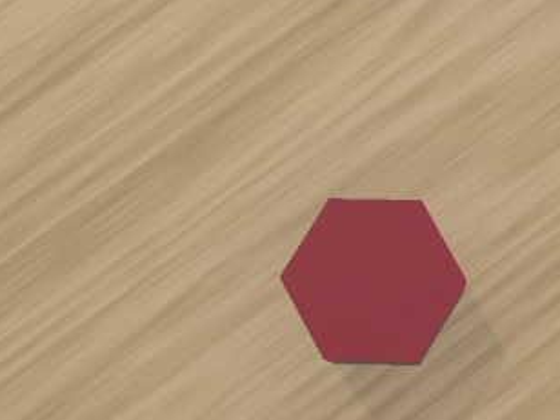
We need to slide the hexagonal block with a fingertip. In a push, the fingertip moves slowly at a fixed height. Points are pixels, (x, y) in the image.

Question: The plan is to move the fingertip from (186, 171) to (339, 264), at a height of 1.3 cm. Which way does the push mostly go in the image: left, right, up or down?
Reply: right

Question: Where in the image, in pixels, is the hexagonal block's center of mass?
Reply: (376, 285)

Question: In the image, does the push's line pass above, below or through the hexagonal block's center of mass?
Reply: Through it

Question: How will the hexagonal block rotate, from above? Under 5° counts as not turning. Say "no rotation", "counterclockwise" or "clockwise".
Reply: no rotation
